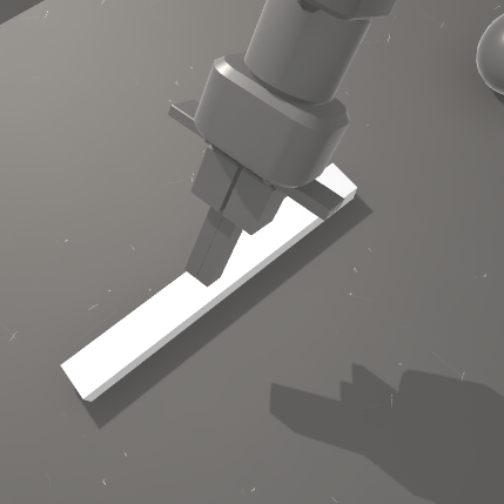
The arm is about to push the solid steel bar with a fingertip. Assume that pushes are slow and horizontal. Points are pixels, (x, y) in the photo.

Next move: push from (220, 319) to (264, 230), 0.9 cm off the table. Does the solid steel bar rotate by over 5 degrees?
Yes

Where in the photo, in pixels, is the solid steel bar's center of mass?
(219, 274)

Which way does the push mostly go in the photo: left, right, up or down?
up
